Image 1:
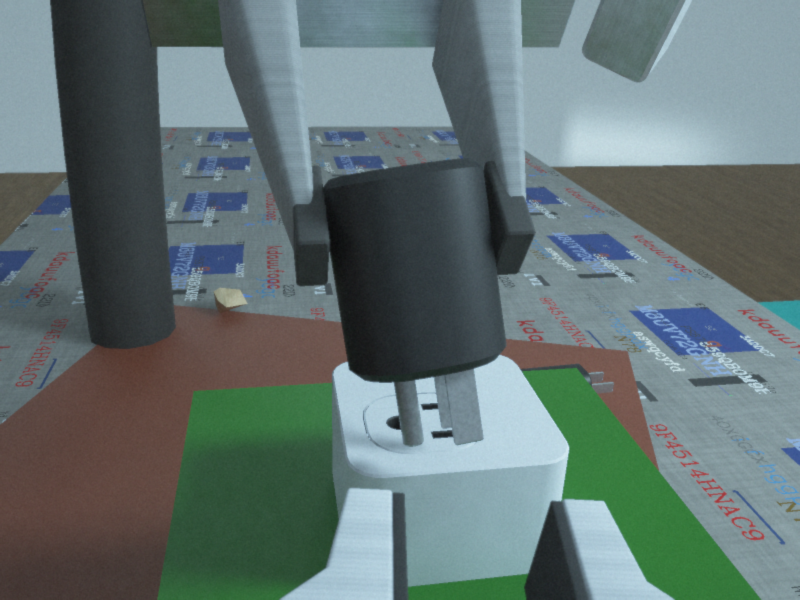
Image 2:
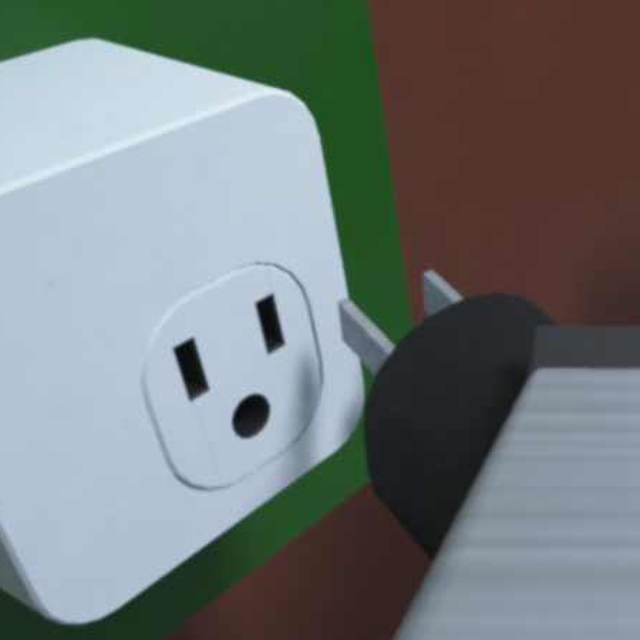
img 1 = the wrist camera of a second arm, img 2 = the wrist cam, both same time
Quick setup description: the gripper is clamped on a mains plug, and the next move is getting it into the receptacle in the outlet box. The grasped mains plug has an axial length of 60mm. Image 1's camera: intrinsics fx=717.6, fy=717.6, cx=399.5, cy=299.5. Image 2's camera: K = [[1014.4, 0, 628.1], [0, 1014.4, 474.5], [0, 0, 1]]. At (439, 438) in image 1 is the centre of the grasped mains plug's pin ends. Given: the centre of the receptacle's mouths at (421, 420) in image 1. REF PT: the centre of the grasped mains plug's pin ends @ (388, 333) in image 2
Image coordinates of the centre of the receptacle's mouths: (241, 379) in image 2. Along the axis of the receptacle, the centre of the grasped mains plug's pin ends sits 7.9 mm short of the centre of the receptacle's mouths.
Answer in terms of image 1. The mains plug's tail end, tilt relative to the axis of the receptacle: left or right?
left
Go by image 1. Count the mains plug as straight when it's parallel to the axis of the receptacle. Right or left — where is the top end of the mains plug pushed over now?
It is pushed over to the left.
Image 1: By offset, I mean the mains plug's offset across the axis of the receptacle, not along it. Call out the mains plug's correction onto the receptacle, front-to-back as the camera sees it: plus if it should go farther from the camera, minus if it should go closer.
+18.7 mm
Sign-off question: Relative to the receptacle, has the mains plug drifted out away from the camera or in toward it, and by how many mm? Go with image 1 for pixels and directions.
In toward the camera, 18.7 mm
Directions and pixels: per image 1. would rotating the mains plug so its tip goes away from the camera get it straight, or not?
yes
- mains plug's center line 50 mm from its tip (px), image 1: (406, 215)
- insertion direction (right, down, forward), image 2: [-0.85, -0.35, 0.40]
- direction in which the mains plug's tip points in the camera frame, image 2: [-0.63, -0.59, 0.50]
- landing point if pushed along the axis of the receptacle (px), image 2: (346, 316)
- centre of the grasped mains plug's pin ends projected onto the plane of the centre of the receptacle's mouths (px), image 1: (437, 467)
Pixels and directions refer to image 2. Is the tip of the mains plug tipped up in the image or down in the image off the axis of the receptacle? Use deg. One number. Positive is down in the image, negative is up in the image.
-18
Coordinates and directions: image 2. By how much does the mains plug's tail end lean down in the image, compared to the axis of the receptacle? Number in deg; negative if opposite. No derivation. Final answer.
18
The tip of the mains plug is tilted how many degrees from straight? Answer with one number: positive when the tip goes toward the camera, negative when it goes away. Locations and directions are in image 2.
-8°
